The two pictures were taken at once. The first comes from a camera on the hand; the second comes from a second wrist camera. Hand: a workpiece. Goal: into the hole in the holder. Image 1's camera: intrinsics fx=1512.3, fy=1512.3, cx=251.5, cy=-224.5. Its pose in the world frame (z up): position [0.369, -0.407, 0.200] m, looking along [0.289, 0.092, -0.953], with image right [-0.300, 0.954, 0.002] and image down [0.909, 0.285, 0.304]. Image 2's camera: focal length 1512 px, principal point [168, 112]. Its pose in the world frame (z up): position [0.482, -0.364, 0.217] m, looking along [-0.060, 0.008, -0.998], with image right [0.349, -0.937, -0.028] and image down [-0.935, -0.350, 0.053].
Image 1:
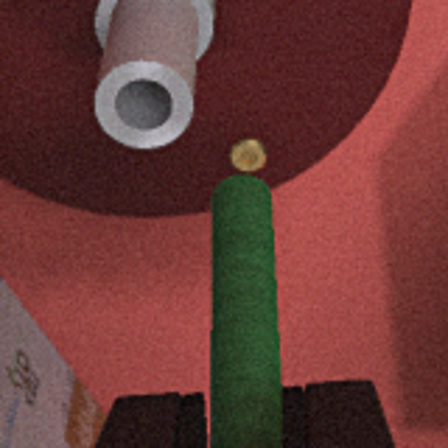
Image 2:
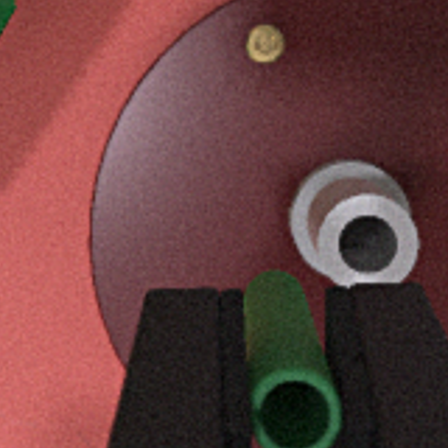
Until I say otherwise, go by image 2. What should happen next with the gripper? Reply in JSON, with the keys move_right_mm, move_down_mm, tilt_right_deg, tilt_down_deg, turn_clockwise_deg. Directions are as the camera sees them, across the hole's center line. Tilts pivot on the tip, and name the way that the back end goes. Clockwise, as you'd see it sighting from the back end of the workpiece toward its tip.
{"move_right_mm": 12.4, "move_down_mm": -2.4, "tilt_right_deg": 1, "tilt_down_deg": 2, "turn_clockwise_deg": 0}
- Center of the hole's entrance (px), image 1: [143, 104]
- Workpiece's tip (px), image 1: [241, 200]
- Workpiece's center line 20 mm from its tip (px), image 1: [244, 326]
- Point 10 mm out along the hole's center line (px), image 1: [138, 148]
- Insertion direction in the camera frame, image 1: [0.00, -0.30, 0.95]
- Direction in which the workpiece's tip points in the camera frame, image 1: [-0.02, -0.33, 0.94]
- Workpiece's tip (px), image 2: [274, 300]
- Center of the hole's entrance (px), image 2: [367, 244]
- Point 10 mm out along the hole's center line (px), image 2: [376, 256]
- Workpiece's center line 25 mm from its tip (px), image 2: [281, 341]
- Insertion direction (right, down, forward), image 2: [0.03, -0.05, 1.00]
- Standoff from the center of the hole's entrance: 25.4 mm
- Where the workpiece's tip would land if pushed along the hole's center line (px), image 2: [265, 263]
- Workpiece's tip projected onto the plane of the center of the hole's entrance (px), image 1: [242, 82]
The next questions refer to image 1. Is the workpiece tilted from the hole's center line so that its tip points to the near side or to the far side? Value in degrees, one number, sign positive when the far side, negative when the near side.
-2
